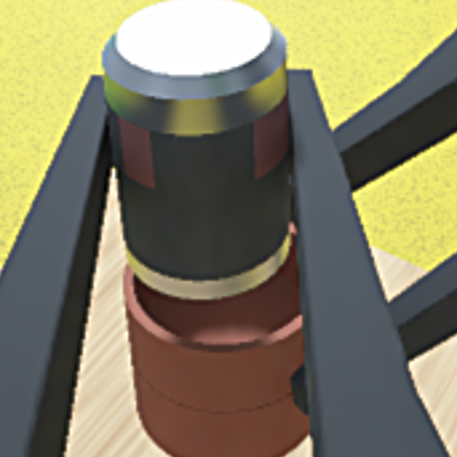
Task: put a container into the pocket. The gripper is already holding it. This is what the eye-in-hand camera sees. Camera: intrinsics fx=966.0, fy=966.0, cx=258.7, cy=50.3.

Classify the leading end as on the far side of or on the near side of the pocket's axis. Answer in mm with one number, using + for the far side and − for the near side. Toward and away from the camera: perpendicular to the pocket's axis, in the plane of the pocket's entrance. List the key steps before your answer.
Leading end at (208, 251), pocket at (225, 273)
Gap along the axis ≈ 8.6 mm
Pushed straight in, it lands at (210, 299)
Its miss has a component of 24.7 px to the near side
Scale that way ≈ 5.14 px/mm
Offset = 24.7 / 5.14 = 4.8 mm
Answer: -4.8

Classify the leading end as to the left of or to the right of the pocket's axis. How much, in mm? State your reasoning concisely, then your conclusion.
Leading end at (208, 251), pocket at (225, 273)
Gap along the axis ≈ 8.6 mm
Pushed straight in, it lands at (210, 299)
Its miss has a component of 15.7 px left
Scale that way ≈ 7.23 px/mm
Offset = 15.7 / 7.23 = 2.2 mm
Answer: Left, 2.2 mm

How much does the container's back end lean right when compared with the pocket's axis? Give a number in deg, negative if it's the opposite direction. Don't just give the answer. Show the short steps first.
Leading end at (208, 251)
30 mm back along its center line: (195, 54)
If it were straight, that would be at (198, 54)
The difference has a component of 2.9 px left
At about 8.63 px/mm, that's 2.9 / 8.63 = 0.3 mm
Its back end leans asin(0.3 / 30) = 1° that way, so its leading end points right
Answer: -1

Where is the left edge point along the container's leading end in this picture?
(141, 255)

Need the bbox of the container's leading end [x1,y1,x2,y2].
[141, 208, 274, 299]

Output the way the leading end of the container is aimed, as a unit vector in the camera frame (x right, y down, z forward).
[0.02, 0.86, 0.50]

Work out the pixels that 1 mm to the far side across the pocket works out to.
5.0

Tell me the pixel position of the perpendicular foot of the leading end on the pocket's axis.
(223, 226)

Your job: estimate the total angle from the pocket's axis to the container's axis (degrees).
1°
